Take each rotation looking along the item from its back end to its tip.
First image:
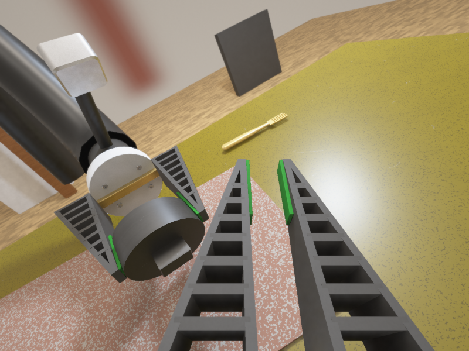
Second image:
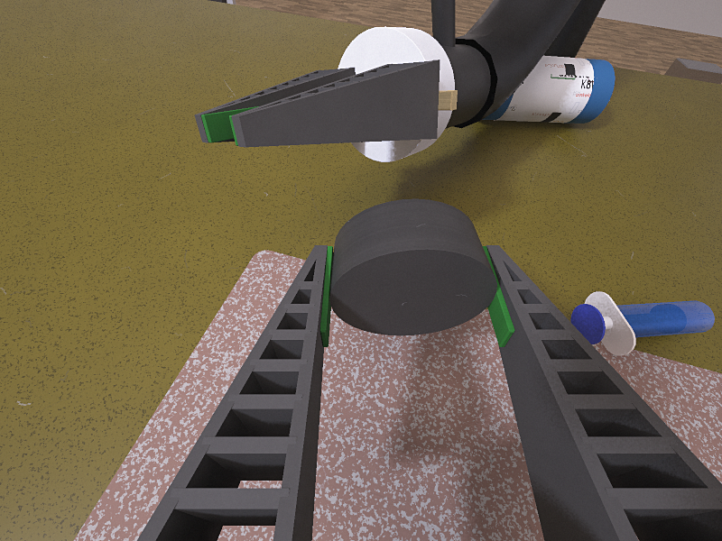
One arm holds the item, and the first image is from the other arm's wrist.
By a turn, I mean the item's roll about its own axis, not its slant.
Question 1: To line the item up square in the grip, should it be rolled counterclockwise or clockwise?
Clockwise
